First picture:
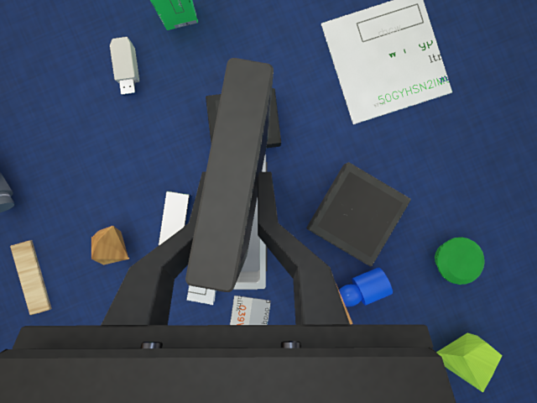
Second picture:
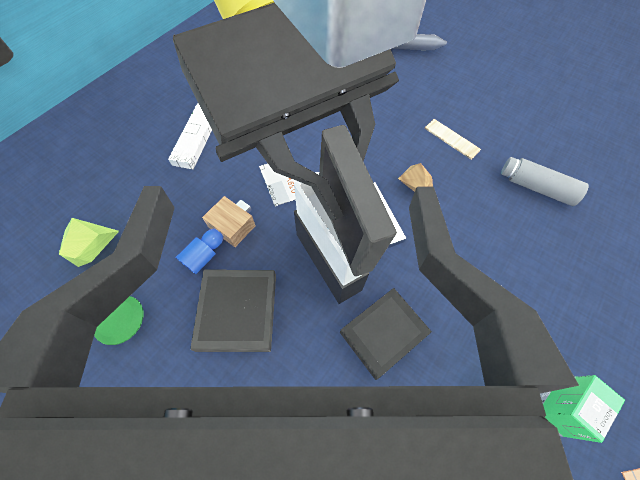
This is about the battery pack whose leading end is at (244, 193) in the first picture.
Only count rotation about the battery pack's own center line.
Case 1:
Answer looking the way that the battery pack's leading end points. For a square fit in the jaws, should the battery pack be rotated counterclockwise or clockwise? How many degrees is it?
10 degrees counterclockwise
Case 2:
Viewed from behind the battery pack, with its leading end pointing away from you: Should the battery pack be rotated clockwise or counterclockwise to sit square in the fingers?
Counterclockwise
